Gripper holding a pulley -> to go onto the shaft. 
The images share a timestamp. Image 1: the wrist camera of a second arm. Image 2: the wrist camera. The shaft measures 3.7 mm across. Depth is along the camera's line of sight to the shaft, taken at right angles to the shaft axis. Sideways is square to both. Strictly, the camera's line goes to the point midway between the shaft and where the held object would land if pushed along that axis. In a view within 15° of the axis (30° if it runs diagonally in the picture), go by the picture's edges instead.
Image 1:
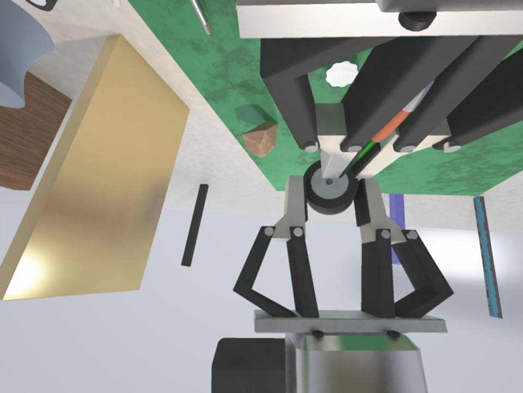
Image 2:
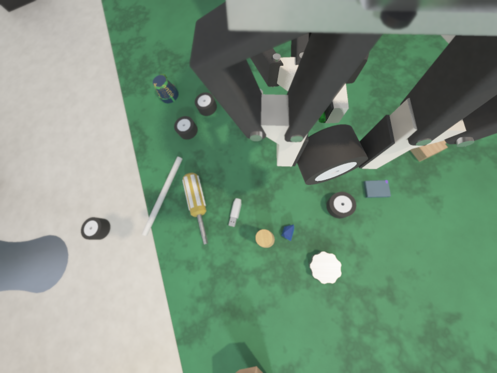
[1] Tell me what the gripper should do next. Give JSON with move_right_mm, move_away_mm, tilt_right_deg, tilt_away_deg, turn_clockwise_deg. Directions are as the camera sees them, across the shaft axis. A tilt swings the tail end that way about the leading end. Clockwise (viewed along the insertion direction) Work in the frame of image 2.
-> {"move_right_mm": 1.3, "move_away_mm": -0.1, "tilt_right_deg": -18, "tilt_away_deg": -8, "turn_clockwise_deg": 0}
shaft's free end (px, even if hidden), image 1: (339, 174)
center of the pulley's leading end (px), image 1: (329, 181)
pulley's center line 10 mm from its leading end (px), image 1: (329, 187)
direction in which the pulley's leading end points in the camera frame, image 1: [-0.28, -0.30, -0.91]
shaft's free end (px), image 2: (322, 121)
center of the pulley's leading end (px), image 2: (321, 141)
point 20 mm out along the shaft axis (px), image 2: (325, 155)
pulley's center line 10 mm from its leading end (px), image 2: (329, 158)
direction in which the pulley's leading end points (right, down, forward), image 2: [-0.30, -0.91, 0.28]
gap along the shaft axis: 12 mm
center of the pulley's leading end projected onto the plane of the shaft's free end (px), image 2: (319, 122)
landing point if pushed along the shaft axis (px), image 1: (337, 173)

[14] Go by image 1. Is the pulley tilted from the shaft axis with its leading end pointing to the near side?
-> yes

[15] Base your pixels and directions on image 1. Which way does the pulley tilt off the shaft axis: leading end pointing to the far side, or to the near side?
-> near side
